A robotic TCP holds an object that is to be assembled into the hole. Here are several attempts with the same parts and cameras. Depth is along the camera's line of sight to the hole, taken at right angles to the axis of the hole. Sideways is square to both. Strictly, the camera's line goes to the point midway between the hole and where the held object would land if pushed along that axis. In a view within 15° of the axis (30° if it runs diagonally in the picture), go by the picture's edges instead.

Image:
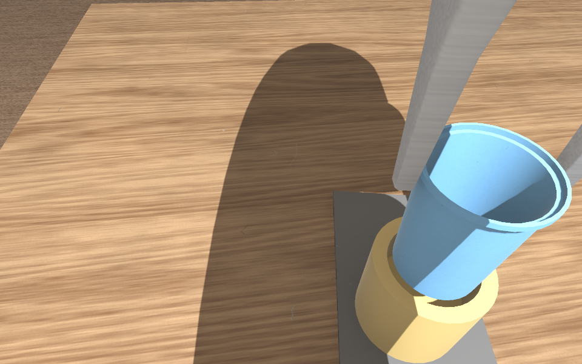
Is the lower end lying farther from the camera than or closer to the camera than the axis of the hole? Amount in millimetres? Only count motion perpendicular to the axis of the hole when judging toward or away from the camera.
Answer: 0 mm
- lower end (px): [434, 259]
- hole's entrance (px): [433, 262]

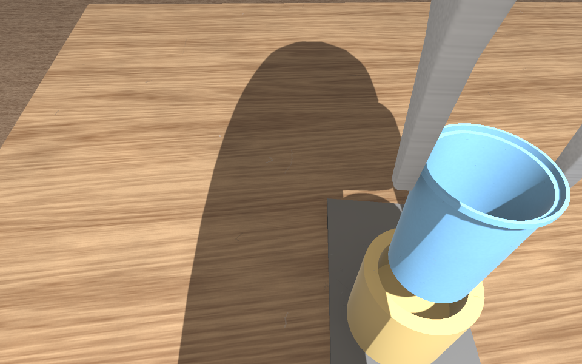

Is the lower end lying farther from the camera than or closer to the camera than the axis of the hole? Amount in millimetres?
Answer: 0 mm

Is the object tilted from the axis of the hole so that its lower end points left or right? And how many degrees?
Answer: 0 deg
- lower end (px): [430, 263]
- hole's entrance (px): [422, 275]

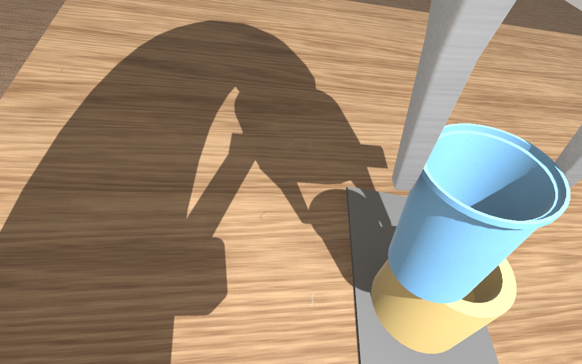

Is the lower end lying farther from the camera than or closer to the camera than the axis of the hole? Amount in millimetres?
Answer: closer, 19 mm

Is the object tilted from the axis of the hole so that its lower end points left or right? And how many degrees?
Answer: right, 6 deg
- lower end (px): [430, 263]
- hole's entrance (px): [460, 261]

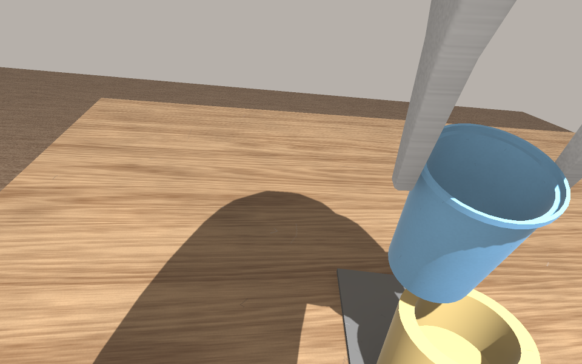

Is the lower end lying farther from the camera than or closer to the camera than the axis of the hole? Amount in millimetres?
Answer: farther, 7 mm

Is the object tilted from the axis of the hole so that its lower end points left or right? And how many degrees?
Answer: left, 8 deg
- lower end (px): [430, 263]
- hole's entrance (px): [465, 326]
